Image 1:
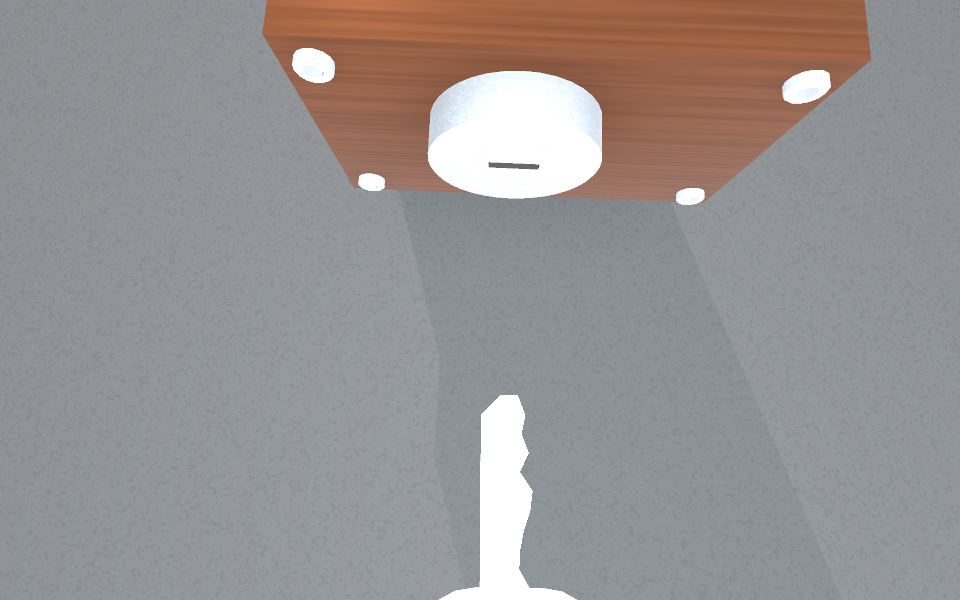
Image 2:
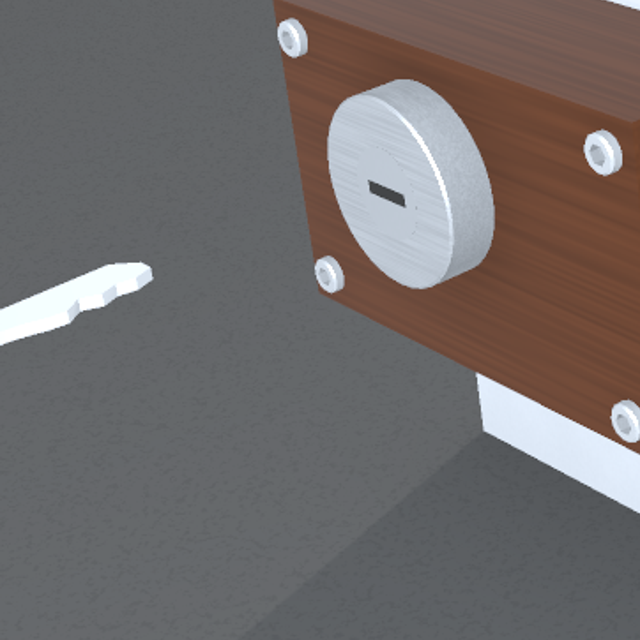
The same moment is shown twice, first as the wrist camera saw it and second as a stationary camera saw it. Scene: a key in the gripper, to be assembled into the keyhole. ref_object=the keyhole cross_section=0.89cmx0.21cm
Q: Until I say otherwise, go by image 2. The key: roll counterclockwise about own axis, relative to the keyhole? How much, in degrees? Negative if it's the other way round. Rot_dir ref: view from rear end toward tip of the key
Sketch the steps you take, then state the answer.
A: Across its tip, its midline runs from [145, 264] to [147, 276]
Matched to the keyhole, that would run from [145, 264] to [147, 276]
So it's rolled about 0°
Answer: 0
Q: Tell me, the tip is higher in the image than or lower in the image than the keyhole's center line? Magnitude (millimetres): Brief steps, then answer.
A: Tip at [146, 270], keyhole at [386, 193]
Gap along the axis ≈ 39.7 mm
Pushed straight in, it lands at [385, 174]
Its miss has a component of 18.5 px up in the image
Scale that way ≈ 6.83 px/mm
Offset = 18.5 / 6.83 = 2.7 mm
Answer: Higher, 2.7 mm
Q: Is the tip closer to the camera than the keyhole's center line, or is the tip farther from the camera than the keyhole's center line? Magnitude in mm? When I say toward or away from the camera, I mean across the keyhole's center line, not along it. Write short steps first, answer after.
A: Image 2: tip at [146, 270], keyhole at [386, 193]
Image 1: tip at [508, 395], keyhole at [513, 165]
Let g be the gap along the axis, d the offset away from image 2's camera, and s the offset downward in image 2
s ≈ -2.7 mm
In image 2 it looks 33.6 mm out along the axis: 0.87 g + 0.5 d = 33.6
In image 1 it looks 0.5 mm across the axis (right is positive): -0.91 d + 0.41 s = 0.5
Solving: g = 39.6 mm, d = -1.8 mm
Answer: Closer, 1.8 mm
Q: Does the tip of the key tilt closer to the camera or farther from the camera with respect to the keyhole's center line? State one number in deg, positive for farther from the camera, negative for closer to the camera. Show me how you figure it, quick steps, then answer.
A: Tip at [146, 270]
20 mm back along its center line: [13, 327]
If it were straight, that would be at [10, 325]
The difference has a component of 1.8 px closer to the camera
At about 2.79 px/mm, that's 1.8 / 2.79 = 0.6 mm
Its rear end leans asin(0.6 / 20) = 2° that way, so its tip points farther from the camera
Answer: 2
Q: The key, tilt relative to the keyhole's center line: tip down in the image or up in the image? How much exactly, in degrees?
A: Up, 1°
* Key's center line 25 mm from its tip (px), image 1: [509, 570]
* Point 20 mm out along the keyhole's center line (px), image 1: [509, 276]
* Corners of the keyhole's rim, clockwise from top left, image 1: [488, 161], [539, 164], [538, 169], [488, 167]
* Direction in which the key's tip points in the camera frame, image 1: [0.01, -0.98, 0.19]
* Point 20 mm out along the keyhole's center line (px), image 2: [272, 240]
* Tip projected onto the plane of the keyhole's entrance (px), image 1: [516, 157]
